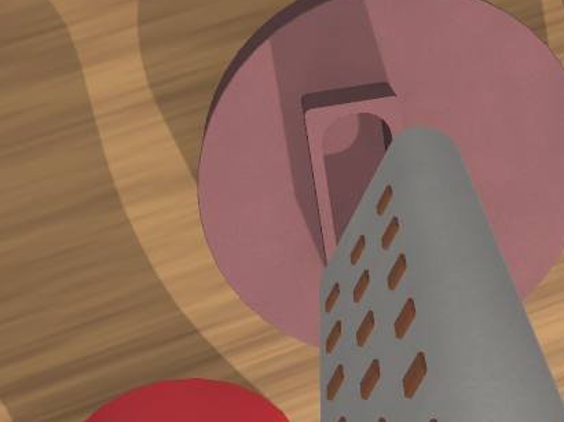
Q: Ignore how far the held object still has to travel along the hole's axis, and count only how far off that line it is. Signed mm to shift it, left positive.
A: 4 mm
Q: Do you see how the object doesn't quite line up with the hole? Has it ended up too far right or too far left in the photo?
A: It's ended up too far right.
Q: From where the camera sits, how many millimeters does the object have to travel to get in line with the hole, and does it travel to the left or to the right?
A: 4 mm, to the left
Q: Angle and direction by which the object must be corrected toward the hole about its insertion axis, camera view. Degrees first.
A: 32° counterclockwise
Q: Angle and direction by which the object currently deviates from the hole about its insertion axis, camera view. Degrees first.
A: 32° clockwise
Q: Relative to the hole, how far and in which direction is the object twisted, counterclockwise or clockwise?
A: It's twisted 32° clockwise.
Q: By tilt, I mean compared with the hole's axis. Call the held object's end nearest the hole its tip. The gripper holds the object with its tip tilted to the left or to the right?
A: The tip is tilted to the right.
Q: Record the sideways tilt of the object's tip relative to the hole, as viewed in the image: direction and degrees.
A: Right, 6°
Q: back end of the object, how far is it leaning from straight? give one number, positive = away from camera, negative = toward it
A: +3°
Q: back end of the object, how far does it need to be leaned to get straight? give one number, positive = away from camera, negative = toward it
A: -3°
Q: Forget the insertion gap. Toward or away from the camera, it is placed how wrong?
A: Too much toward the camera
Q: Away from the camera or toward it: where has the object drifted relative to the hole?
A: Toward it
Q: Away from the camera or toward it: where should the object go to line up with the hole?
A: Away from it
